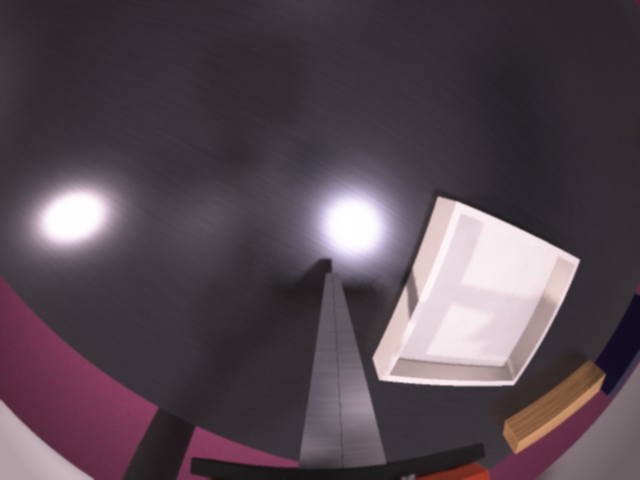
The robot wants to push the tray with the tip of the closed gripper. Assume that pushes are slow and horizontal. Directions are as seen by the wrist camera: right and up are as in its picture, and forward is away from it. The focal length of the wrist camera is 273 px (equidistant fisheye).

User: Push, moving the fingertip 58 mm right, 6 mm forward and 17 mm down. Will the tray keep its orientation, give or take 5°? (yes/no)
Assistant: yes

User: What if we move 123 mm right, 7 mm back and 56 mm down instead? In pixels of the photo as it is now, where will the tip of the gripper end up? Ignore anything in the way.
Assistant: [532, 360]
